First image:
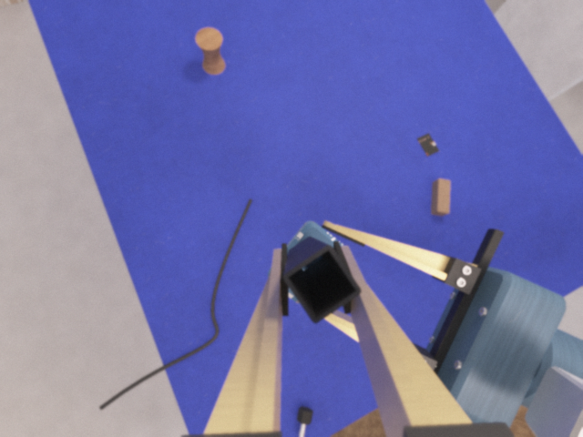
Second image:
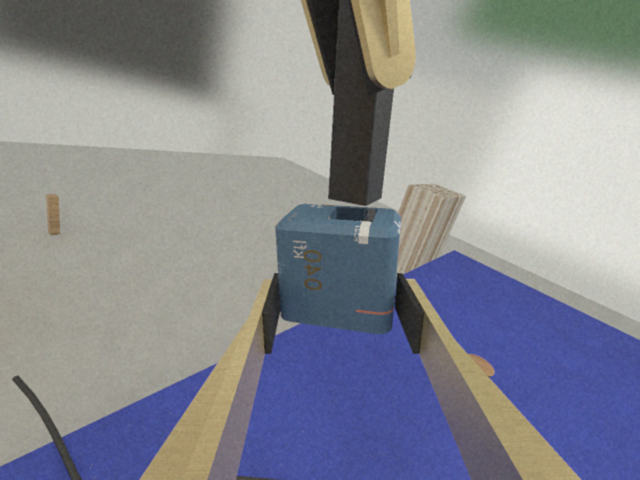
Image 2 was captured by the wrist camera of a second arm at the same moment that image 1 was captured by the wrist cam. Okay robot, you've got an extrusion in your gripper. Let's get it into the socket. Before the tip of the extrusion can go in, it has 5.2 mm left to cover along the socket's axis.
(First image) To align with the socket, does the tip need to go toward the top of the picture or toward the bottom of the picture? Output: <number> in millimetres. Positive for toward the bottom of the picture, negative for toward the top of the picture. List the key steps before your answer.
Tip at (306, 254), socket at (309, 256)
Gap along the axis ≈ 5.2 mm
Pushed straight in, it lands at (306, 253)
Its miss has a component of 2.8 px toward the top of the picture
Scale that way ≈ 1.78 px/mm
Offset = 2.8 / 1.78 = 1.6 mm
=> 1.6
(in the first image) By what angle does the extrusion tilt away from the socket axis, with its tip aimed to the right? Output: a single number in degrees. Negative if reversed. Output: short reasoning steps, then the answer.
Tip at (306, 254)
50 mm back along its center line: (312, 265)
If it were straight, that would be at (309, 272)
The difference has a component of 3.4 px to the right
At about 2.63 px/mm, that's 3.4 / 2.63 = 1.3 mm
Its tail end leans asin(1.3 / 50) = 1° that way, so its tip points to the left
=> -1
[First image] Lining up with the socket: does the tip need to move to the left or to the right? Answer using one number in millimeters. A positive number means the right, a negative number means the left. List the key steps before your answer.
Tip at (306, 254), socket at (309, 256)
Gap along the axis ≈ 5.2 mm
Pushed straight in, it lands at (306, 253)
Its miss has a component of 3.2 px to the left
Scale that way ≈ 1.79 px/mm
Offset = 3.2 / 1.79 = 1.8 mm
=> 1.8
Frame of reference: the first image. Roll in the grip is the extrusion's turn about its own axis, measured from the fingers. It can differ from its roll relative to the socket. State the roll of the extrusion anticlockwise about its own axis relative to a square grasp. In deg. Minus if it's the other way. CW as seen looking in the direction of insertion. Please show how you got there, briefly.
Across its tip, its midline runs from (295, 262) to (318, 246)
Square in the fingers, that would run from (292, 255) to (320, 253)
So it's rolled about 32° anticlockwise
=> 32
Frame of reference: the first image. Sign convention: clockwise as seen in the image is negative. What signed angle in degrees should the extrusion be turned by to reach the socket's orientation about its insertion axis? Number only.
17
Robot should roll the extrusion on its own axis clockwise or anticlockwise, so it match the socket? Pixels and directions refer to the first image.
anticlockwise
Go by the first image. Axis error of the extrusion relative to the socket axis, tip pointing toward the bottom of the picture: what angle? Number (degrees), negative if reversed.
3
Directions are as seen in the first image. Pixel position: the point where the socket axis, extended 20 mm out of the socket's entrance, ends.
(310, 261)
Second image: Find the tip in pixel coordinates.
(355, 198)
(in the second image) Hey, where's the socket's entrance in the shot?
(353, 213)
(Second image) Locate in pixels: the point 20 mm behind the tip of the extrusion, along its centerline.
(360, 140)
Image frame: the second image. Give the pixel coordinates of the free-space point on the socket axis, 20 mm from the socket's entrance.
(355, 157)
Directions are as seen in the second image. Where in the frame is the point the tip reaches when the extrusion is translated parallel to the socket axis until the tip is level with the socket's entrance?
(354, 212)
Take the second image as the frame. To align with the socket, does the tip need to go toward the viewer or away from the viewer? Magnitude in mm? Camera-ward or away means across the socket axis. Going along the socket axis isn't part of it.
2.3 mm toward
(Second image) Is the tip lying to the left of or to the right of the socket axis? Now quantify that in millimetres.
0.4 mm right
